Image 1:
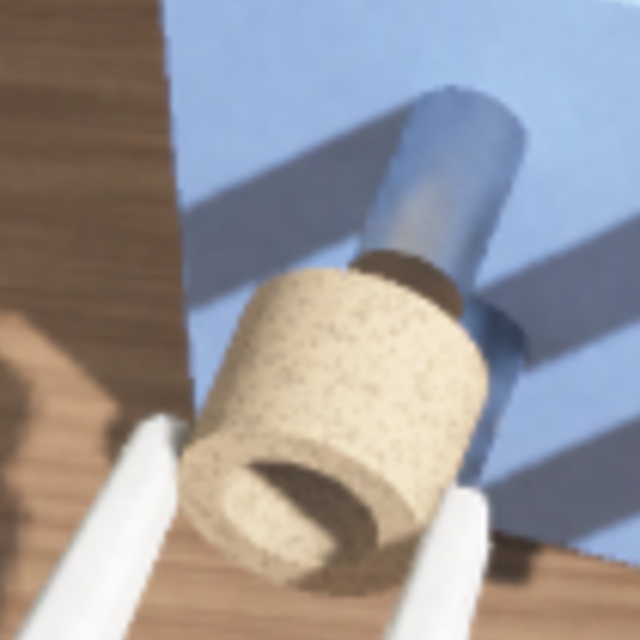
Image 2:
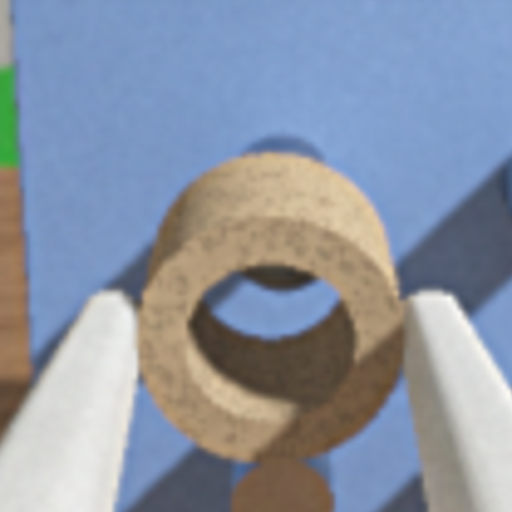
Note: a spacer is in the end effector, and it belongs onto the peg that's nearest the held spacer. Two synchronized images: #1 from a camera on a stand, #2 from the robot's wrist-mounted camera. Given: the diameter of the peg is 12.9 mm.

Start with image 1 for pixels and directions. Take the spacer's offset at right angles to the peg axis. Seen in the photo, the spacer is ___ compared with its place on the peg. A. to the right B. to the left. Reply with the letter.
B
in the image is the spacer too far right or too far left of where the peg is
too far left
